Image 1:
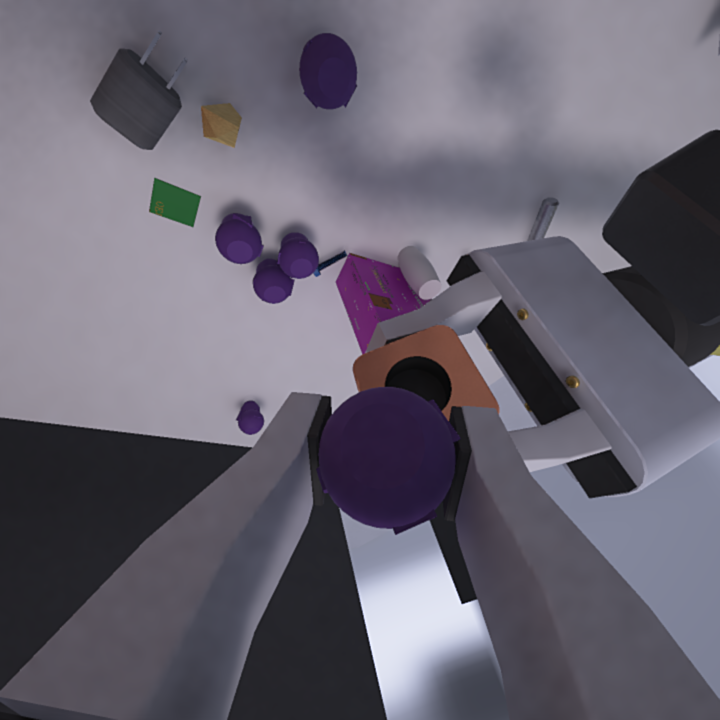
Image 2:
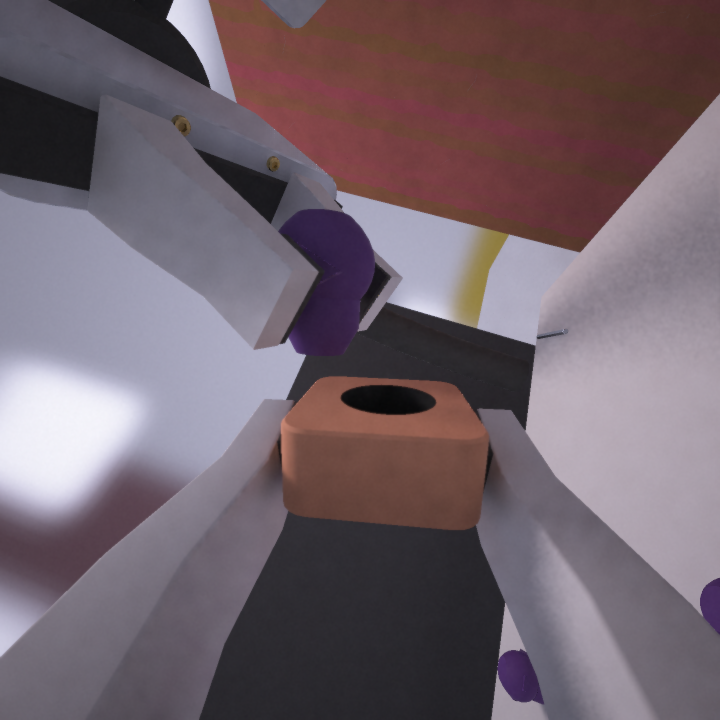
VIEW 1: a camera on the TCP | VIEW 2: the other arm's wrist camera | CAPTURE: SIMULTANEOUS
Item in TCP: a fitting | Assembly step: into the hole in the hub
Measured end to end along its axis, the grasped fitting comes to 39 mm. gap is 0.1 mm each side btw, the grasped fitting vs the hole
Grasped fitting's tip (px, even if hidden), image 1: [390, 465]
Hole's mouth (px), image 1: [417, 386]
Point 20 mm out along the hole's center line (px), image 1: [423, 364]
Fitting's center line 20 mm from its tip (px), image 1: [387, 456]
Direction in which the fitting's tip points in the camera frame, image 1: [0.13, 0.40, 0.91]
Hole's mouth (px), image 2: [387, 397]
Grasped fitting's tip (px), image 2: [320, 352]
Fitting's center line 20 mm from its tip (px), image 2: [322, 284]
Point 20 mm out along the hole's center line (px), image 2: [391, 314]
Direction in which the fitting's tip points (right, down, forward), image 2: [-0.05, 0.99, 0.16]
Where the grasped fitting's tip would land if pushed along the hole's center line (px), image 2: [320, 374]
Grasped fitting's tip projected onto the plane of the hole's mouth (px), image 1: [390, 468]
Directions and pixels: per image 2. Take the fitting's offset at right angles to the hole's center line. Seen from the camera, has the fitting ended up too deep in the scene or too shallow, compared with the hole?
Too deep
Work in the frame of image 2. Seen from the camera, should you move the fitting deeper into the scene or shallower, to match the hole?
Shallower
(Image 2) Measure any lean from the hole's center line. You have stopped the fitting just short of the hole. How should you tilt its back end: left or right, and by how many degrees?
Left, 2°
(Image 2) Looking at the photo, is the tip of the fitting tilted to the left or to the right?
To the left.
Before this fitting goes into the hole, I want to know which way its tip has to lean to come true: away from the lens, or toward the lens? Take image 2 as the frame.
Away from the lens
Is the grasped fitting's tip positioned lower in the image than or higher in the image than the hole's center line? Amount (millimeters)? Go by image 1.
Lower, 26.8 mm
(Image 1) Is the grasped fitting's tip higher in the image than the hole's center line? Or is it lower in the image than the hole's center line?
Lower
